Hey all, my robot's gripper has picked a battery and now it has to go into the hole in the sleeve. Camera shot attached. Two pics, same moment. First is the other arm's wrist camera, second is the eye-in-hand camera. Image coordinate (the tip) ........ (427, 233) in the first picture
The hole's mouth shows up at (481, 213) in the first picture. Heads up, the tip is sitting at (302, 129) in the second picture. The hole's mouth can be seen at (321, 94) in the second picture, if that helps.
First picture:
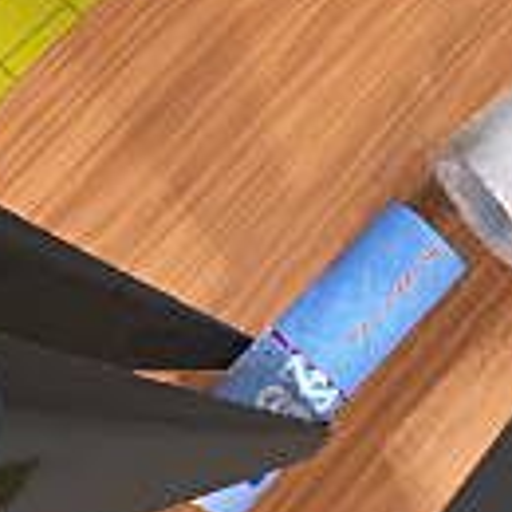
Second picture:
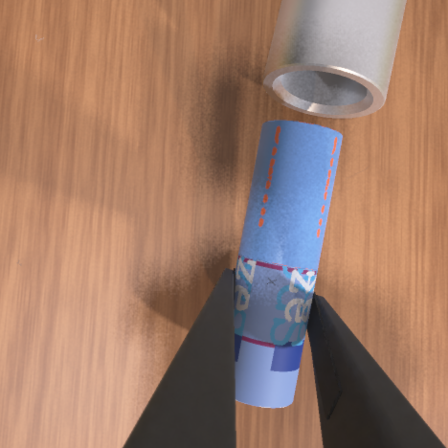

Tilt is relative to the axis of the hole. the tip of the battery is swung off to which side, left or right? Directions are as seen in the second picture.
left
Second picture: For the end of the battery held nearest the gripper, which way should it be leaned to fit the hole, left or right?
left
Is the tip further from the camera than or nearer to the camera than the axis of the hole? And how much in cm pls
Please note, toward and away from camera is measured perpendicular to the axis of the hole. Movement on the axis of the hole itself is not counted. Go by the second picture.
0.26 cm nearer
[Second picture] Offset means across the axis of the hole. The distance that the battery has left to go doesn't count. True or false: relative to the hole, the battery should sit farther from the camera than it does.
True
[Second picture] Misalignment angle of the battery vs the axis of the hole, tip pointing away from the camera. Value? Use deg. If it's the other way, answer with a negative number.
-8
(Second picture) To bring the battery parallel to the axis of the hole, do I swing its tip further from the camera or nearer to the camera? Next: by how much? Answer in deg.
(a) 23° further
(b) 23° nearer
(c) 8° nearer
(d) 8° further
d
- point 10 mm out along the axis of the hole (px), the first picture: (445, 243)
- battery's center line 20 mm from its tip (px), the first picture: (360, 305)
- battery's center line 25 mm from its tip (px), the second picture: (284, 223)
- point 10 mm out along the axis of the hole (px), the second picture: (313, 129)
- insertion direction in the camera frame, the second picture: [0.24, -0.96, 0.11]
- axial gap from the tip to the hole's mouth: 1.16 cm
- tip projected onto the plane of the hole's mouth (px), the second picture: (311, 88)
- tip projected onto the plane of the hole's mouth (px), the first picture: (469, 198)
